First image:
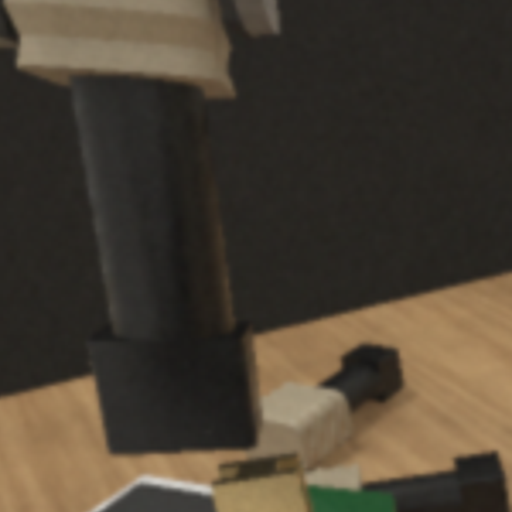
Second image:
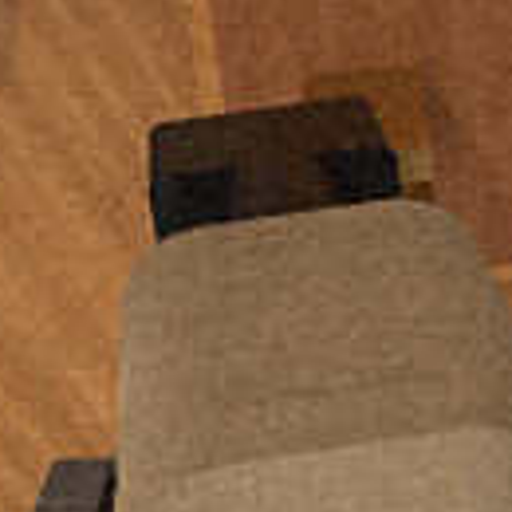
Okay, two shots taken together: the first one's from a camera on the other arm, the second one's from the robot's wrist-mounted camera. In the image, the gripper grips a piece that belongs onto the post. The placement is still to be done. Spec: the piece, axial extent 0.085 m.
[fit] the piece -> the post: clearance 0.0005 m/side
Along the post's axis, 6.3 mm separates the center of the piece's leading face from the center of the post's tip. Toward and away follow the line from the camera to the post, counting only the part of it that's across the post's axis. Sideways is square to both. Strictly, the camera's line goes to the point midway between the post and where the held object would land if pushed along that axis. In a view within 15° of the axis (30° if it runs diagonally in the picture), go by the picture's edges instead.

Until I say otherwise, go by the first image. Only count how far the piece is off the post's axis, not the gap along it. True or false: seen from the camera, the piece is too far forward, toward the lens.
False
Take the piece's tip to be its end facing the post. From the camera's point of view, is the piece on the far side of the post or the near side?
The far side
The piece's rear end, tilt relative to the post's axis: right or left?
right
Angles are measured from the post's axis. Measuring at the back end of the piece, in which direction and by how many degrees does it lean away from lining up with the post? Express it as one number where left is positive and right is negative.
-6°
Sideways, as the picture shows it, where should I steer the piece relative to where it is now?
Further right
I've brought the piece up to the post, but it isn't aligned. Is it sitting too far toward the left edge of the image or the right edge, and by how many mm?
The left edge, 8.6 mm
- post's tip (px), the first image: x=257, y=468
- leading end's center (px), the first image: x=191, y=436
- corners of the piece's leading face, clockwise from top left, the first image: x=130, y=424, x=263, y=419, x=257, y=449, x=106, y=457
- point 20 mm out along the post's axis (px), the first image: x=227, y=351
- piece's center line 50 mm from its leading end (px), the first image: x=142, y=108
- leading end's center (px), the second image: x=274, y=215
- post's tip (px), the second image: x=370, y=216
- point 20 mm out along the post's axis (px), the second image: x=372, y=287
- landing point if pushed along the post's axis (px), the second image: x=276, y=195
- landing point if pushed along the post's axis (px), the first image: x=201, y=472
